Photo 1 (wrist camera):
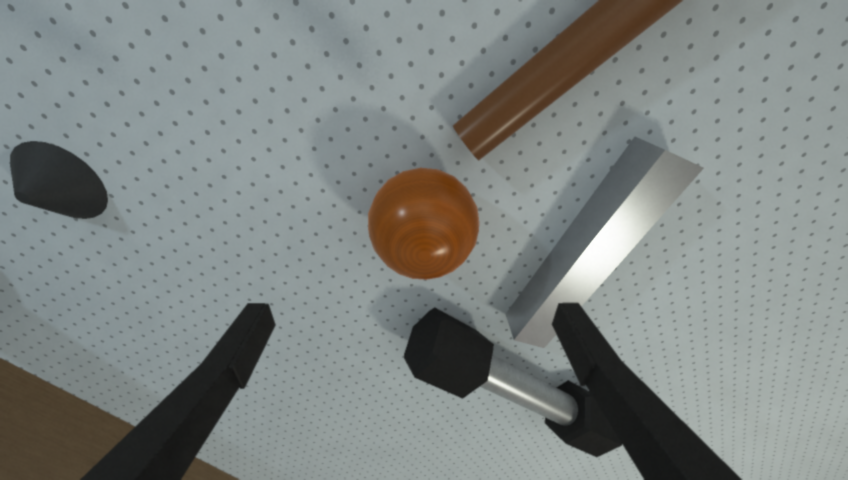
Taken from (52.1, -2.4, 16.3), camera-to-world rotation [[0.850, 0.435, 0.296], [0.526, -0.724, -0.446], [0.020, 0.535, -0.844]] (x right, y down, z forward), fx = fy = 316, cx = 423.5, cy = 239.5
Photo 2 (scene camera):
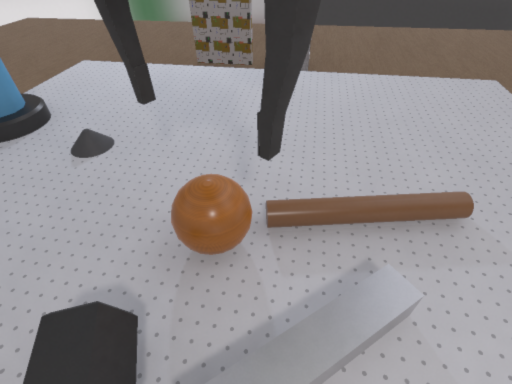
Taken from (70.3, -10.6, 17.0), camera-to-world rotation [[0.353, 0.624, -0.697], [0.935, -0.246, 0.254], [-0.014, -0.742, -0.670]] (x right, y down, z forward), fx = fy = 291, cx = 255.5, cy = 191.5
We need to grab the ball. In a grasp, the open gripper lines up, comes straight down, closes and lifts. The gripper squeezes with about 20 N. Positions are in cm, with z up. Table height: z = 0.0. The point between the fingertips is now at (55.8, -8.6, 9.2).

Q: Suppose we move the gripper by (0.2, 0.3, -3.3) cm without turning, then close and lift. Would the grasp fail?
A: Yes

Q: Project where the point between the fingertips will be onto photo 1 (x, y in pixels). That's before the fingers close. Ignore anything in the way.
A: (422, 250)

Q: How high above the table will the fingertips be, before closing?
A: 5.9 cm

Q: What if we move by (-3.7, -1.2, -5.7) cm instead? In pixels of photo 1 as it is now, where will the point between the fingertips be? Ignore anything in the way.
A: (332, 206)
